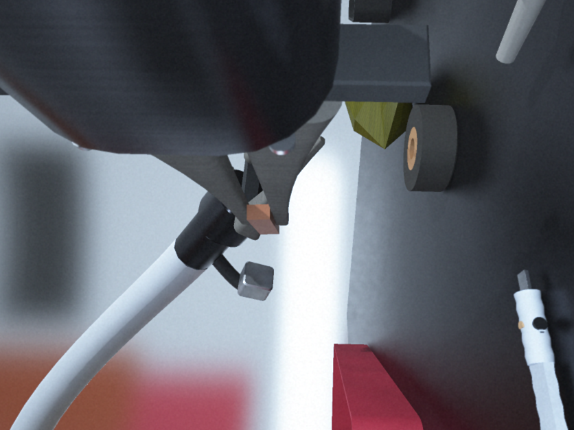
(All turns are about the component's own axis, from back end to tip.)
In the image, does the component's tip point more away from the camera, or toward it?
Away
